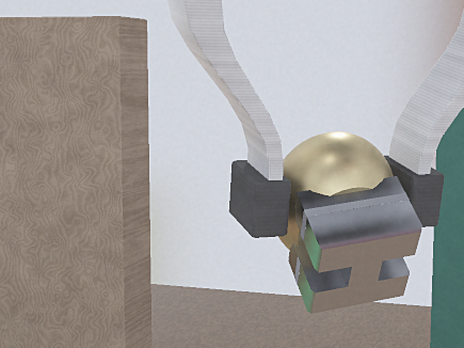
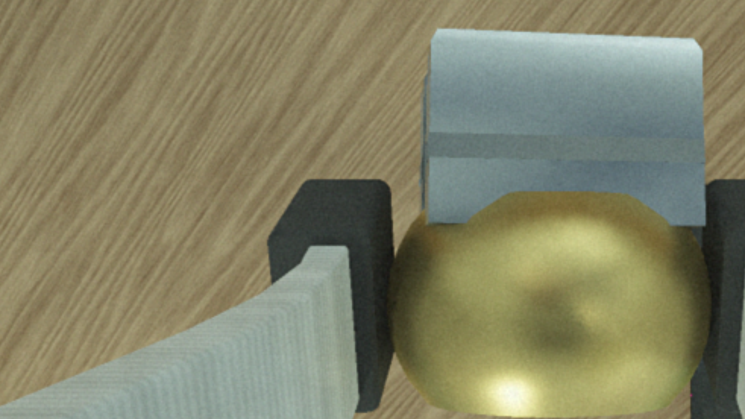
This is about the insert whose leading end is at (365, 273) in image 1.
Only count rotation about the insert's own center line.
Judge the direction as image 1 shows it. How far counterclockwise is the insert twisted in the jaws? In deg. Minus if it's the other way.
9
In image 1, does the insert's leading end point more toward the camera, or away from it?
Toward
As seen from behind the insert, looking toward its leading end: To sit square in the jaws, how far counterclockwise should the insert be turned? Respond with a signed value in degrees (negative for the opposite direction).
9
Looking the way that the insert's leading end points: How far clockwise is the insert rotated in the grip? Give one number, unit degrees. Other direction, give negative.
9
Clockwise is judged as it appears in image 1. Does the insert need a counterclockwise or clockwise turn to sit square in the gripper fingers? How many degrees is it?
9° clockwise
